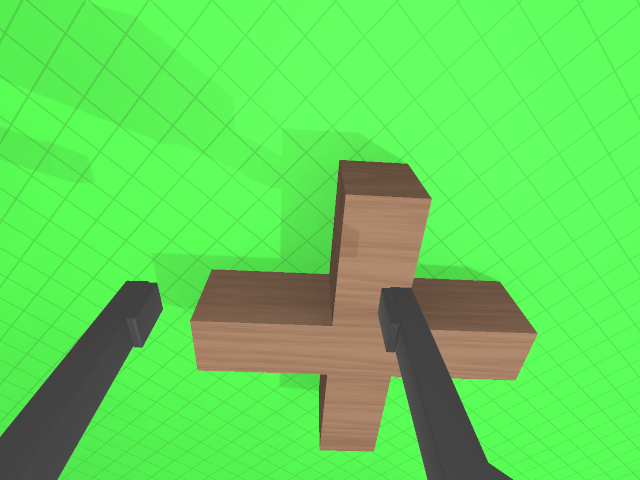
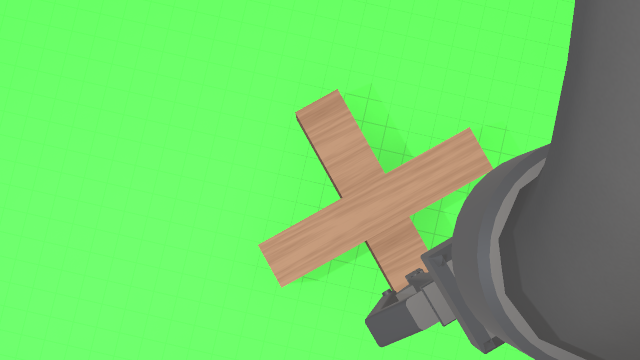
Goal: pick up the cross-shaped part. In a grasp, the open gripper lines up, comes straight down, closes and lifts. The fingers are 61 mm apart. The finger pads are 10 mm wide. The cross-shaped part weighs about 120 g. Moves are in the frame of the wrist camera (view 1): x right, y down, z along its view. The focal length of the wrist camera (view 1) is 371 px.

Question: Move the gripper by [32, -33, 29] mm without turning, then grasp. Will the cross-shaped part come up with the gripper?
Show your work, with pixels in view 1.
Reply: Open fingertips: [286, 191] and [455, 196]
Their height above the table: 13 mm
Way in: clear.
The fingers overlap it by 20 mm from their tips.
Width at the pads: 25 mm
Once gripped, the pads press on it head-on.
Weight: about 120 g
Center of mass: [358, 323], 57 mm horizontally from the middle of where it's gripped
The pads can hold that.
Answer: Yes
